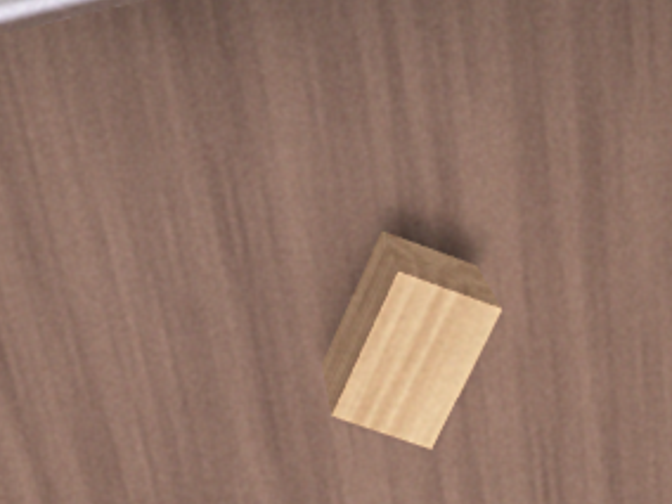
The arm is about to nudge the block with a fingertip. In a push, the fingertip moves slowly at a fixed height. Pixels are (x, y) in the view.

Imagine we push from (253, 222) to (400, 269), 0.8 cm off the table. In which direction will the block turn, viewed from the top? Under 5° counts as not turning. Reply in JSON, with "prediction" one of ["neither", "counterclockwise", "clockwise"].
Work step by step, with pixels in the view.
In the view, it goes mostly right.
The center of mass is at (406, 338). Projected to the push's height, it's at (402, 329).
The push's line passes above the center of mass.
Pushing right, above the center of mass, turns it clockwise.
Answer: {"prediction": "clockwise"}
